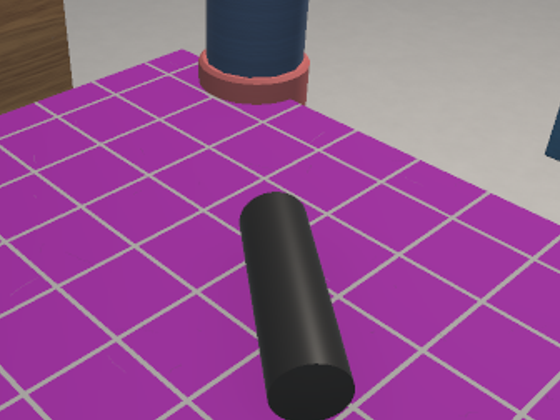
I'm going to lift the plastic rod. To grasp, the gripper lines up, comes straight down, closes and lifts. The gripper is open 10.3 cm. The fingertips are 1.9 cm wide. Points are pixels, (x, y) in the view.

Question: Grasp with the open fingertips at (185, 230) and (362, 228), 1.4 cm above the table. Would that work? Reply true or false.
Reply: true
